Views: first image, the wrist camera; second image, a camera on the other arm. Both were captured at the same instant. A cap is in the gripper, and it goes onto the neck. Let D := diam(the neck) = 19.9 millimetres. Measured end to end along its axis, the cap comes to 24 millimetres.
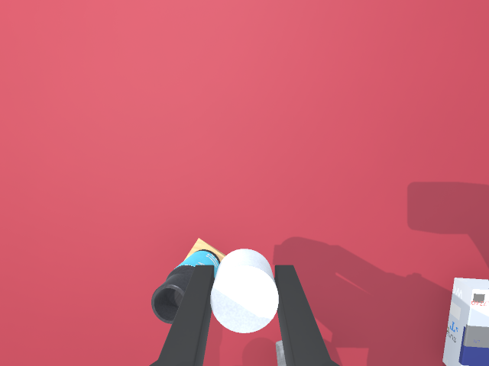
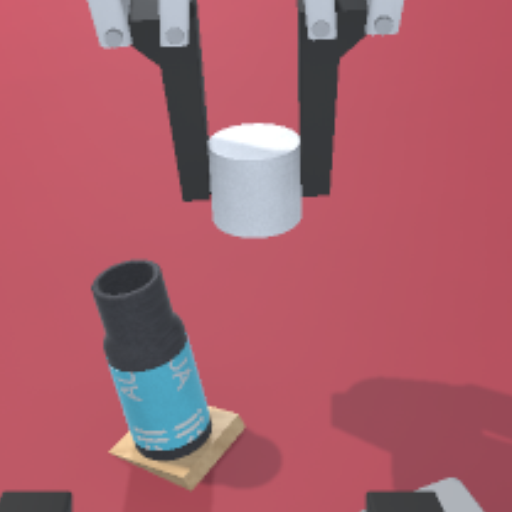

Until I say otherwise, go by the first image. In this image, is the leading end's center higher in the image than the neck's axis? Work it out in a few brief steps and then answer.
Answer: Leading end at (244, 276), neck at (169, 304)
Gap along the axis ≈ 2.2 mm
Pushed straight on, it lands at (245, 274)
Its miss has a component of 35.6 px up in the image
Scale that way ≈ 2.06 px/mm
Offset = 35.6 / 2.06 = 17.3 mm
Final answer: Yes
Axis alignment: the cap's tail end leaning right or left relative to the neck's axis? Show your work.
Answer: Leading end at (244, 276)
20 mm back along its center line: (244, 295)
If it were straight, that would be at (236, 295)
The difference has a component of 8.3 px right
At about 2.56 px/mm, that's 8.3 / 2.56 = 3.2 mm
Its tail end leans asin(3.2 / 20) = 9° that way, so its leading end points left
Final answer: Right
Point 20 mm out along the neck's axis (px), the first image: (148, 327)
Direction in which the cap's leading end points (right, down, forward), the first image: [0.00, -0.02, 1.00]
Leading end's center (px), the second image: (257, 217)
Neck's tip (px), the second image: (125, 278)
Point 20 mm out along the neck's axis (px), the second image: (106, 215)
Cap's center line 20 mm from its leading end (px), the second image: (254, 153)
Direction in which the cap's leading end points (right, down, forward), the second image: [0.06, 0.90, 0.43]
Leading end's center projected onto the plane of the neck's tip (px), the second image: (258, 223)
